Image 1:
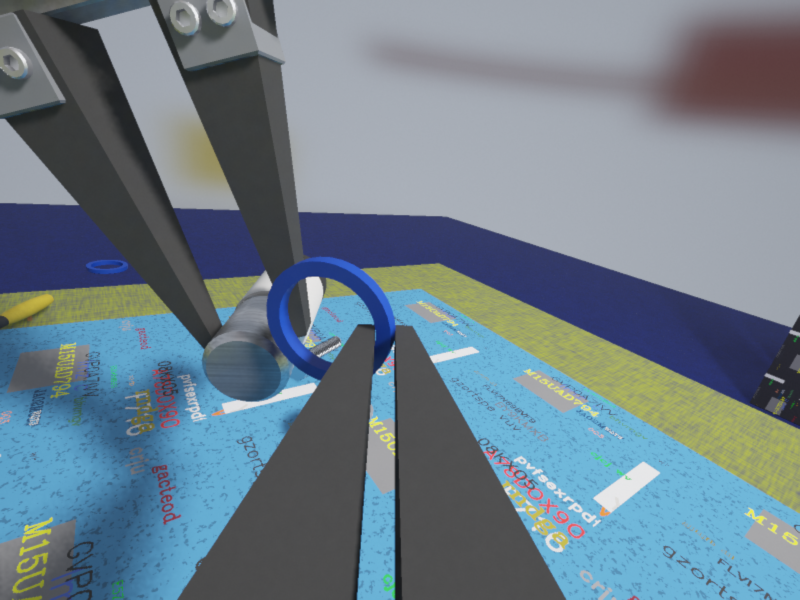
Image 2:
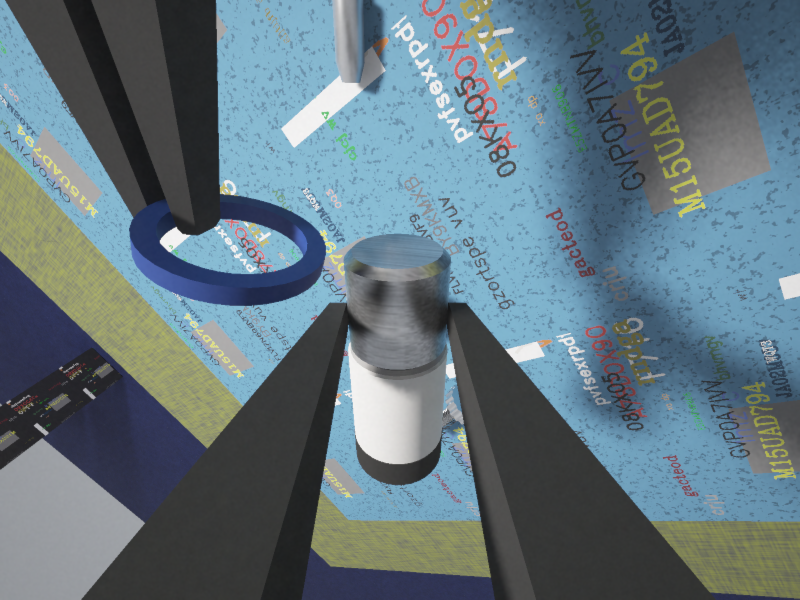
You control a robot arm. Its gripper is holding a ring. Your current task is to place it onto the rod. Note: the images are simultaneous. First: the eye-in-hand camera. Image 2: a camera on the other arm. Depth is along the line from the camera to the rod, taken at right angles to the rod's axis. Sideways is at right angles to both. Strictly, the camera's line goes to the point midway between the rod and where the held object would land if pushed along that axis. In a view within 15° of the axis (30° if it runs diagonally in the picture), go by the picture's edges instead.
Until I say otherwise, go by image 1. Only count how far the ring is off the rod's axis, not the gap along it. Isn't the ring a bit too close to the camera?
Yes
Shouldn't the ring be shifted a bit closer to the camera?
No
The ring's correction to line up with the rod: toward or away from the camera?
Away
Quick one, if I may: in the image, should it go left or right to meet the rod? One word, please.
left
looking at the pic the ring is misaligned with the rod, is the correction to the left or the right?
to the left
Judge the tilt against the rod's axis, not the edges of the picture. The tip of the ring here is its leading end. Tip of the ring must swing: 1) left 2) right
1
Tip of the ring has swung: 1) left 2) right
2
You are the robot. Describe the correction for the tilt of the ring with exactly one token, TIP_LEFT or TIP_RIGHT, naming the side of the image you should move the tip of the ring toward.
TIP_LEFT
